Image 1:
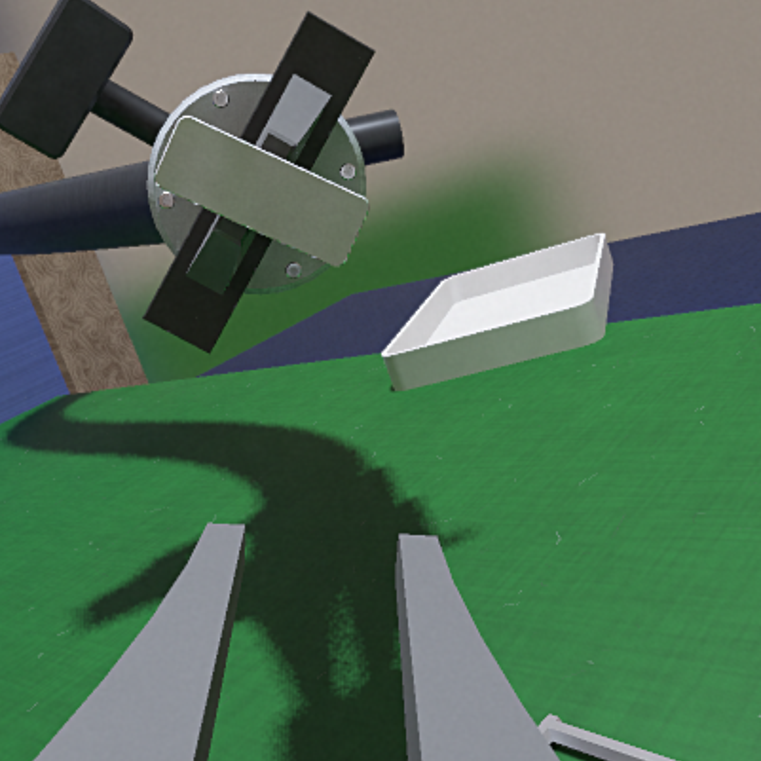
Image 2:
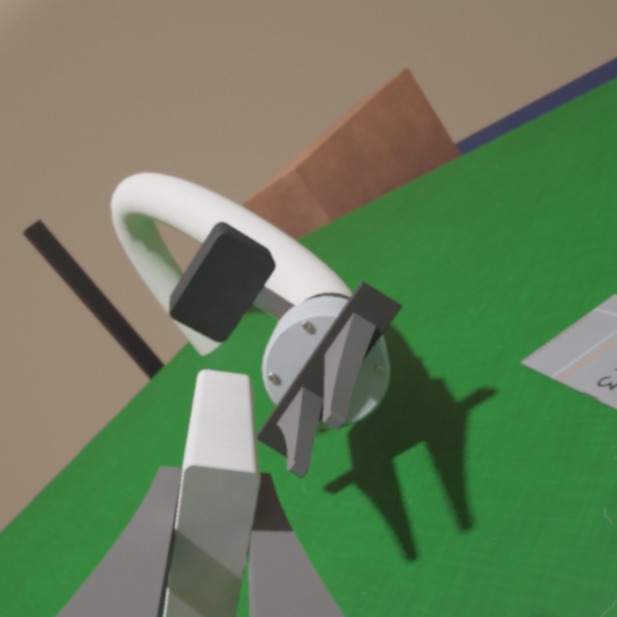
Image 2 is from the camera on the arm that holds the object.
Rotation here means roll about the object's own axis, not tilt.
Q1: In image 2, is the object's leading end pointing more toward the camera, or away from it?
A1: away
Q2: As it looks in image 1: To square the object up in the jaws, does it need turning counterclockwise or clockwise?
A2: clockwise
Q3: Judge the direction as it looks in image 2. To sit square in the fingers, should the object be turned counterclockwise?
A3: yes
